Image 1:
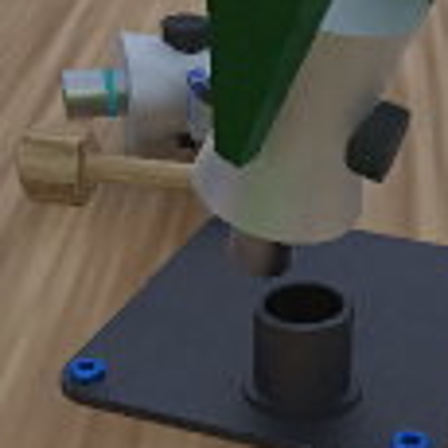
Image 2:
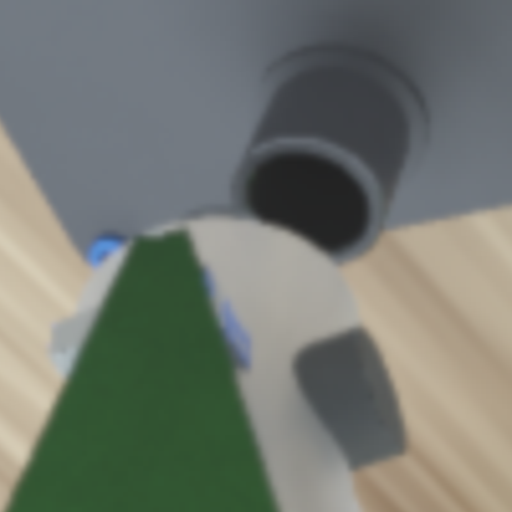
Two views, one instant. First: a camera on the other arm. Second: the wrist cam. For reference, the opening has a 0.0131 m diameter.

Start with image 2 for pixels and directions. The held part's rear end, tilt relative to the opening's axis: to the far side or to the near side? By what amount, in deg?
6.6° to the near side

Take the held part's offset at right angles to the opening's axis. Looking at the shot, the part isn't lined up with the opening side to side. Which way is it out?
Left

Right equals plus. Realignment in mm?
7.0 mm

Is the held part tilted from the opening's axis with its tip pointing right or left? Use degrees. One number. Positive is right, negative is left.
-15.0

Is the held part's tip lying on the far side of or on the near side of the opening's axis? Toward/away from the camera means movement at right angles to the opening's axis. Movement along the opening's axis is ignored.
Far side

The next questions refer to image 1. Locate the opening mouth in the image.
[303, 302]

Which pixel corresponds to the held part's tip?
[259, 256]

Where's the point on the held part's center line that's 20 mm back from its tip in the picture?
[285, 159]

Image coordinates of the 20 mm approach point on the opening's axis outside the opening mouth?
[305, 193]

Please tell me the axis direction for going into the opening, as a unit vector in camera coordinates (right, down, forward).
[-0.01, 0.84, 0.54]

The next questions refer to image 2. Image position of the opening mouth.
[306, 206]

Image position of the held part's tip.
[215, 248]

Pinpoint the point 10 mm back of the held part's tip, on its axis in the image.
[216, 307]

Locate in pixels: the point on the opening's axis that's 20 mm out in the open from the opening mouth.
[258, 324]

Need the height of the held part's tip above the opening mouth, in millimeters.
6.4

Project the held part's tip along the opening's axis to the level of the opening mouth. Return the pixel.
[232, 213]

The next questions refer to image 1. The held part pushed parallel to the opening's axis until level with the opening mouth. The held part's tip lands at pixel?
[259, 289]
